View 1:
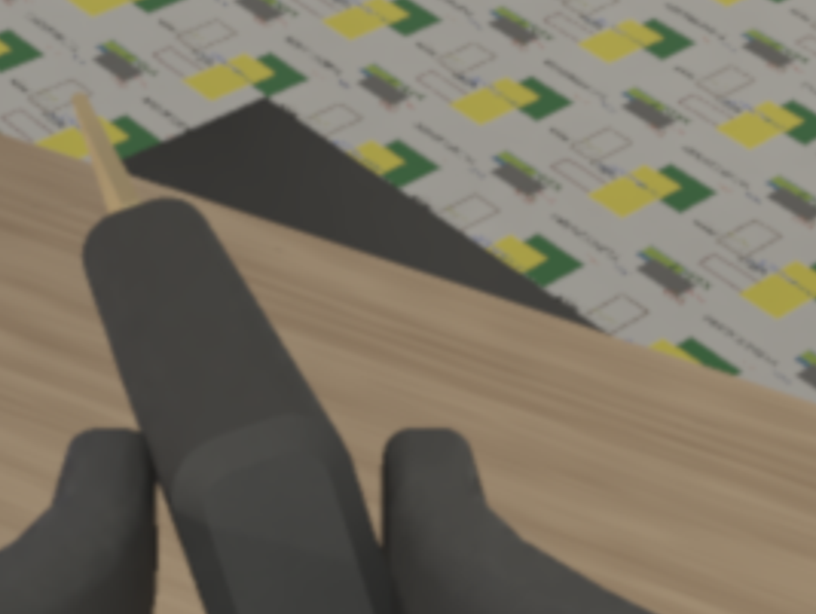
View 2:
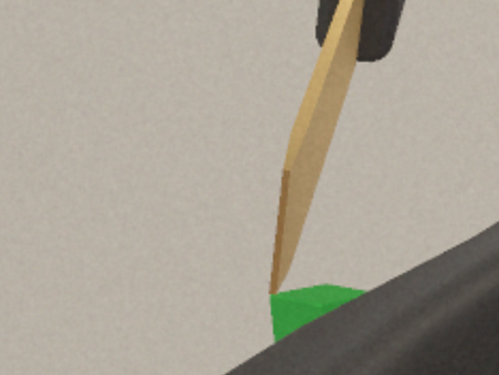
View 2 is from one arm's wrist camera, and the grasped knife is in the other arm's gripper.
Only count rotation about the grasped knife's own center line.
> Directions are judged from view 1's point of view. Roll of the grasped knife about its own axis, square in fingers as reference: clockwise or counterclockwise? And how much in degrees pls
Counterclockwise, 17°

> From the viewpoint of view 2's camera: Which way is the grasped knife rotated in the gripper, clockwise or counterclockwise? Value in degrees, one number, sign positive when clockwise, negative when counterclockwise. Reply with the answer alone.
17

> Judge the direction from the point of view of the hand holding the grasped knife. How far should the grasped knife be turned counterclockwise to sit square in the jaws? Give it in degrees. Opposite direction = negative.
-17

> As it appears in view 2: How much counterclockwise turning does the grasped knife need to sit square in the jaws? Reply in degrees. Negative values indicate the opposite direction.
17
